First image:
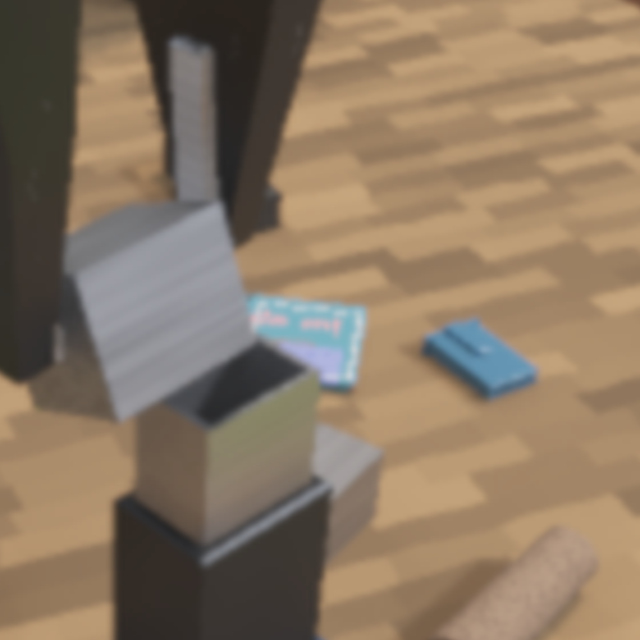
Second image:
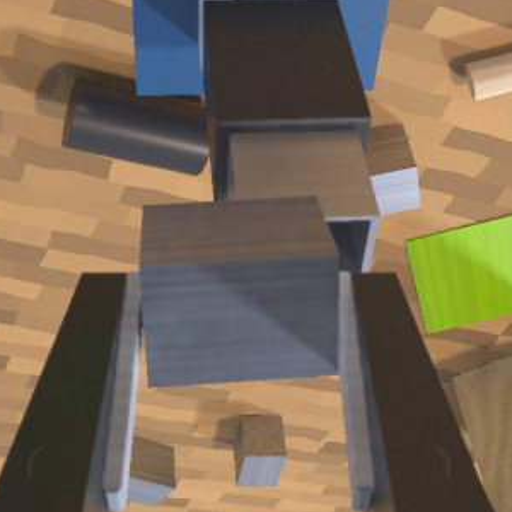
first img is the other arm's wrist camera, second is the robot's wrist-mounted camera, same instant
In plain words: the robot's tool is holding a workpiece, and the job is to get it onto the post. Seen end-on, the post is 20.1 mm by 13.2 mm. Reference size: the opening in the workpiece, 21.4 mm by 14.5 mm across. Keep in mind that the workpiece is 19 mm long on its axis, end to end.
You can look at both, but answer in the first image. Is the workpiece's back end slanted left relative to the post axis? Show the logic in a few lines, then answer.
Leading end at [145, 377]
10 mm back along its center line: [123, 302]
If it were straight, that would be at [146, 309]
The difference has a component of 23.6 px left
At about 8.29 px/mm, that's 23.6 / 8.29 = 2.8 mm
Its back end leans asin(2.8 / 10) = 16° that way, so its leading end points right
Final answer: yes
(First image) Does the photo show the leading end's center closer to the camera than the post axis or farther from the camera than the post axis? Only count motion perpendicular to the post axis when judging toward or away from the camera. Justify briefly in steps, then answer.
The first image: leading end at [145, 377], post at [229, 377]
The second image: leading end at [231, 254], post at [306, 249]
Let g be the gap along the axis, d the offset away from the first image's camera, and s the offset to the right in the first image
s ≈ -10.4 mm
In the first image it looks -0.5 mm out along the axis: 0.81 g + 0.58 d + 0.02 s = -0.5
In the second image it looks -1.1 mm out along the axis: 0.76 g - 0.36 d + 0.54 s = -1.1
Solving: g = 3.4 mm, d = -5.3 mm
Final answer: closer
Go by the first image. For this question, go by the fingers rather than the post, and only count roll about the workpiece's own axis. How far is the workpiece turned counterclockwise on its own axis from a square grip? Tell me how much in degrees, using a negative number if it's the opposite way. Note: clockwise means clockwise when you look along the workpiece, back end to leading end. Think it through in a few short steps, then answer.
Across its leading end, its midline runs from [75, 417] to [211, 339]
Square in the fingers, that would run from [73, 417] to [213, 339]
So it's rolled about 2° counterclockwise
Final answer: 2
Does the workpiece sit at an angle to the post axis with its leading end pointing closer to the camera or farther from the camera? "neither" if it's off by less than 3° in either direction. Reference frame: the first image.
closer
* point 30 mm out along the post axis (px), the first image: [239, 166]
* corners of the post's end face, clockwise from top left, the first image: [135, 385], [247, 326], [321, 369], [208, 433]
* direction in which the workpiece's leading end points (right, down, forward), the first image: [0.29, 0.91, 0.31]
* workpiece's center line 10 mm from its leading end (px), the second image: [236, 288]
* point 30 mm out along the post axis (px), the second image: [339, 434]
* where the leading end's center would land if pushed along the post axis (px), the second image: [230, 236]
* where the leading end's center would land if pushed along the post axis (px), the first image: [145, 399]
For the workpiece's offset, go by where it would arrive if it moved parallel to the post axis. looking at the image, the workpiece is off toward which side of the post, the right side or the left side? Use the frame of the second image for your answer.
the left side
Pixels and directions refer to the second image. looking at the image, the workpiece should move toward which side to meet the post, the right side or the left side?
the right side
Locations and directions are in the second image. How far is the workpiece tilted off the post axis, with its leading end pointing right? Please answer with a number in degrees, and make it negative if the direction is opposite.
-2
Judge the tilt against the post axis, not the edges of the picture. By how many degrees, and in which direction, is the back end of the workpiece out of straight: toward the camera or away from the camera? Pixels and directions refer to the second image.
23°, toward the camera
